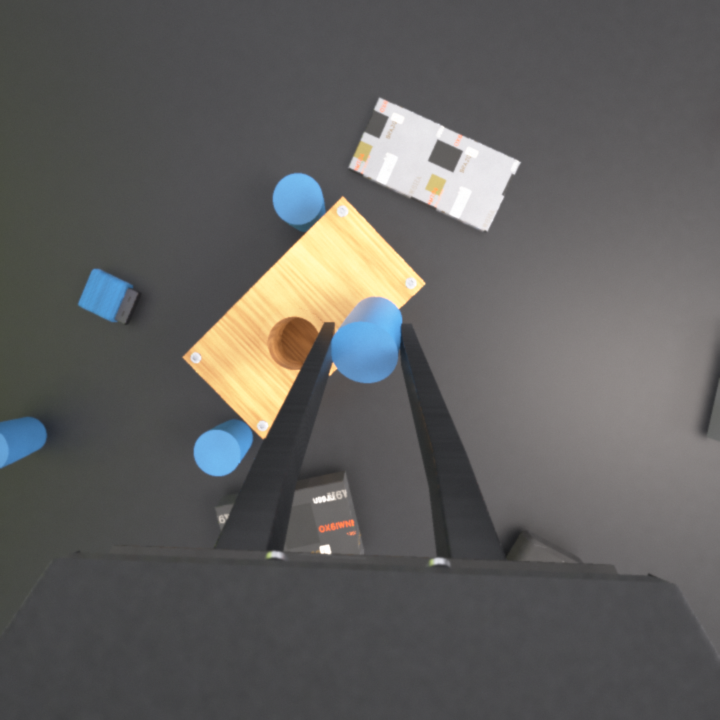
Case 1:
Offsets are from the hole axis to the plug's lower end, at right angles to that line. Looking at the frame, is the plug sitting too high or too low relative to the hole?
Too high
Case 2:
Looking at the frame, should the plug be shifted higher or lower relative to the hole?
Lower
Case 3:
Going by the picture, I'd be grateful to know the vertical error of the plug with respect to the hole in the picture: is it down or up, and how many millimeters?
Up, 12 mm
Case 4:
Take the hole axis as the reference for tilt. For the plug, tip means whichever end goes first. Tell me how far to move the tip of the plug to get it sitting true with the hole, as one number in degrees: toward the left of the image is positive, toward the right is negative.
9°
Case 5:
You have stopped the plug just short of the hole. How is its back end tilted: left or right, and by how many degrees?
Left, 9°
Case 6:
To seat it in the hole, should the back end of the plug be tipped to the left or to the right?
right
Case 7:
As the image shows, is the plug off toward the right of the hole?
Yes
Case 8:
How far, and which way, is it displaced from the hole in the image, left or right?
43 mm right
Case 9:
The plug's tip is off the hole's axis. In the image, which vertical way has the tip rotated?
Up
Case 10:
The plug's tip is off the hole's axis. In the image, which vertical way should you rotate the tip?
Down
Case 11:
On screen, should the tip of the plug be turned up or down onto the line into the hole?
down
